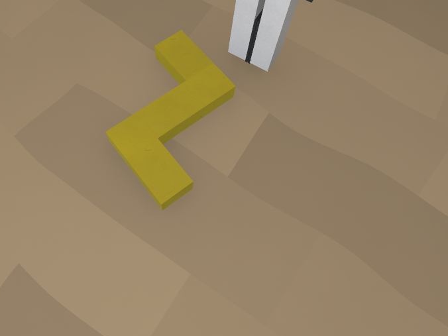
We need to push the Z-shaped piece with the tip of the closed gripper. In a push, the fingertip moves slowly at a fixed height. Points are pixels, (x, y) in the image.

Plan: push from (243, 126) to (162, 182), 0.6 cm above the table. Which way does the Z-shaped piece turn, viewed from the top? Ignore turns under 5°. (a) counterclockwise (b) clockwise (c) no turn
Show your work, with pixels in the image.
In the image, it goes mostly left.
The center of mass is at (172, 113).
The push's line passes below the center of mass.
Pushing left, below the center of mass, turns it clockwise.
Answer: b
